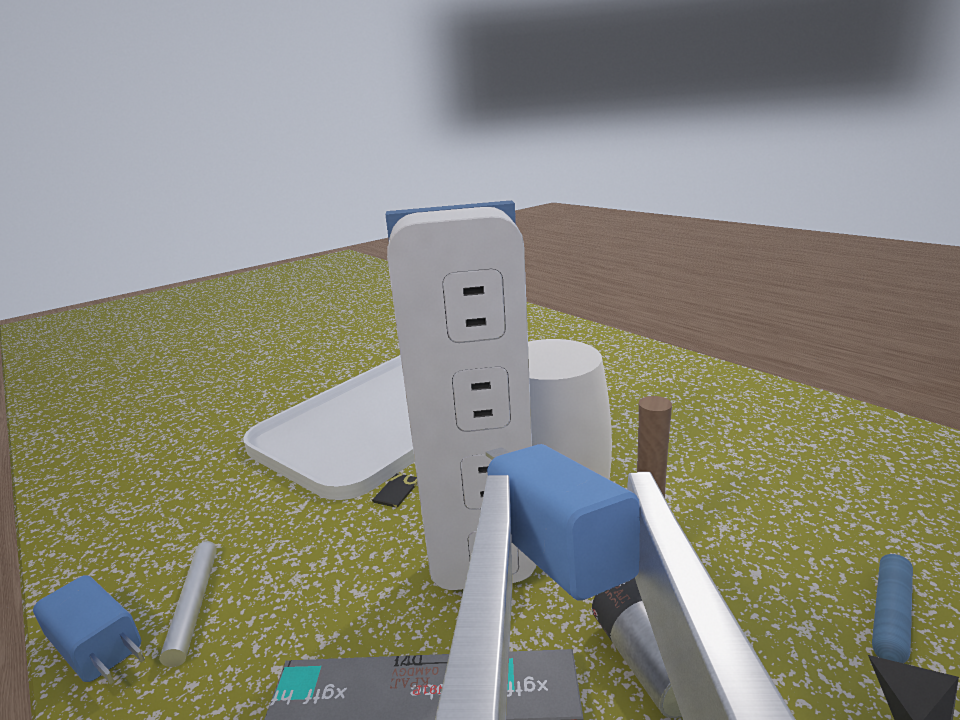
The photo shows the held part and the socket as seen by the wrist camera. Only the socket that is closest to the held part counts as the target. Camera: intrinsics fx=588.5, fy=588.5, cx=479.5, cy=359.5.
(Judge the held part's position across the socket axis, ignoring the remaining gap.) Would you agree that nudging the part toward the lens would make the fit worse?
No
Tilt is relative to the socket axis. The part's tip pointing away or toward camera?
away
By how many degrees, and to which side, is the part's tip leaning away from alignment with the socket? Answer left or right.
23 degrees, left
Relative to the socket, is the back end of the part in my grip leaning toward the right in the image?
Yes
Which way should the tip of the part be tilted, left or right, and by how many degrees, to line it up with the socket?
Right, 23 degrees
